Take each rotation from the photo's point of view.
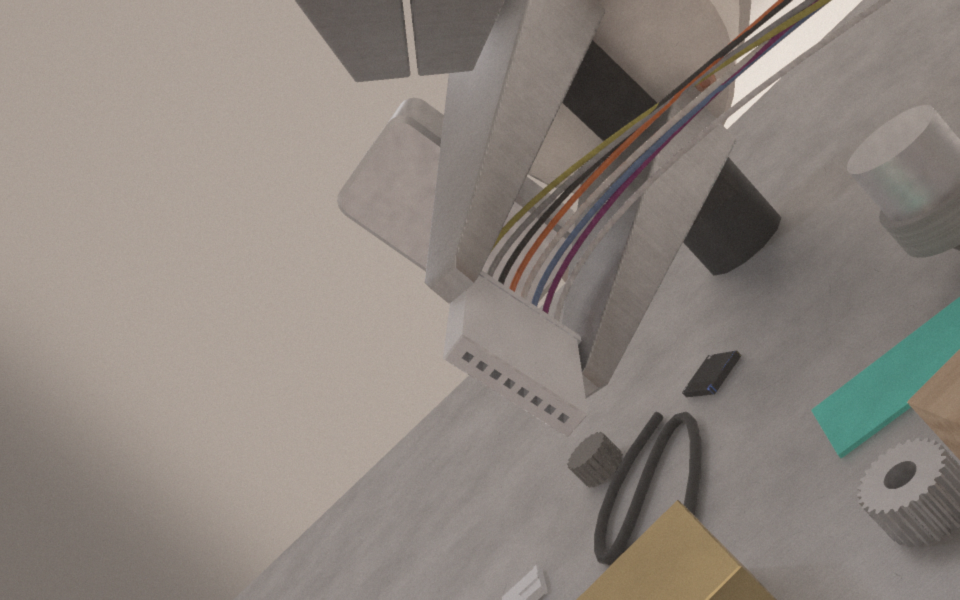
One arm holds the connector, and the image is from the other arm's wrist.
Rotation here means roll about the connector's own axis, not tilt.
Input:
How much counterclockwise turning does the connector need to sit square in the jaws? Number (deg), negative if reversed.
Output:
-7
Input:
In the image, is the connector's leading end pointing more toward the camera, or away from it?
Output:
toward
